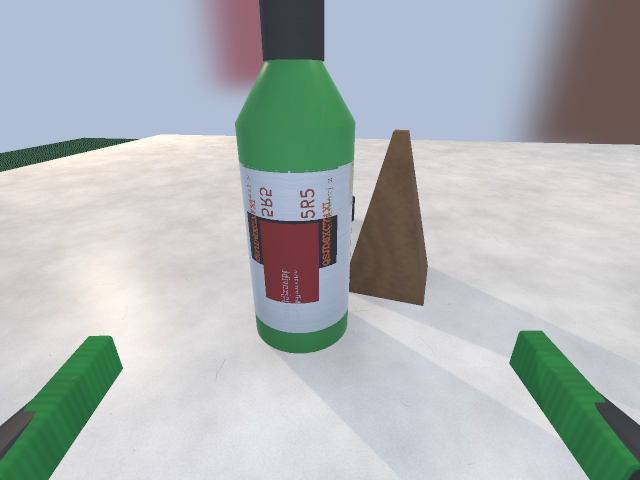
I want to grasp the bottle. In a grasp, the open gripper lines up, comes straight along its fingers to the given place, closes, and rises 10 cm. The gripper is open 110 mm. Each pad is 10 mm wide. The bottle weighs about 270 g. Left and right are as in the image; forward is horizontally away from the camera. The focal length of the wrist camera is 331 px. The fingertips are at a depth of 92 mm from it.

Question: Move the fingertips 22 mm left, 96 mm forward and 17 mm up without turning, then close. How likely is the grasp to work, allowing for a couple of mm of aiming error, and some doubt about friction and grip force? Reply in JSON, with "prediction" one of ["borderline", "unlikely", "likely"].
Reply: {"prediction": "borderline"}

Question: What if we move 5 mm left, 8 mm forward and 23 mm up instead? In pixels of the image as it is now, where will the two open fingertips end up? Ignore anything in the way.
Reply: (93, 267) and (500, 263)

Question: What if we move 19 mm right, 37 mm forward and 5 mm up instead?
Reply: (220, 268) and (514, 265)

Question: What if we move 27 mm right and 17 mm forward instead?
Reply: (230, 312) and (567, 308)
